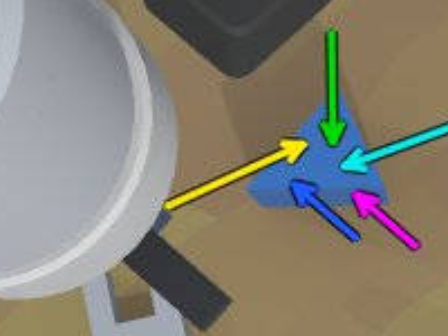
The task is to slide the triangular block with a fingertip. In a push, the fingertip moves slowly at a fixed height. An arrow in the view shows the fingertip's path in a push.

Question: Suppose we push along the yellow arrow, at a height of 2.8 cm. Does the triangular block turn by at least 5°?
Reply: No
